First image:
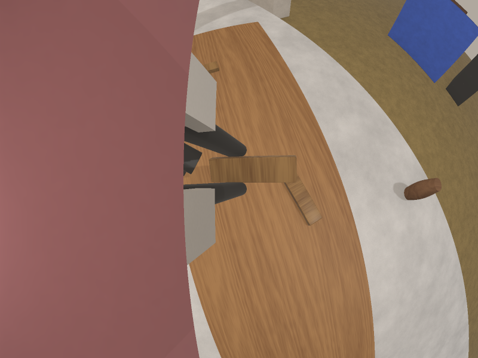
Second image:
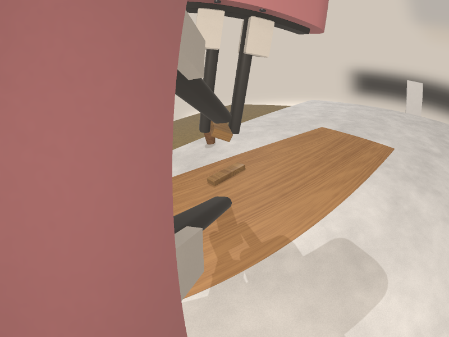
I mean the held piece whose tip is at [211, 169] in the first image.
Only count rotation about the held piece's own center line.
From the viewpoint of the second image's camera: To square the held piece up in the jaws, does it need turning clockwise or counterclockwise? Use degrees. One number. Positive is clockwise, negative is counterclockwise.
-17

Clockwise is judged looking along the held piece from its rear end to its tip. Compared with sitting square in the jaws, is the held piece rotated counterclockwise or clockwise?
counterclockwise
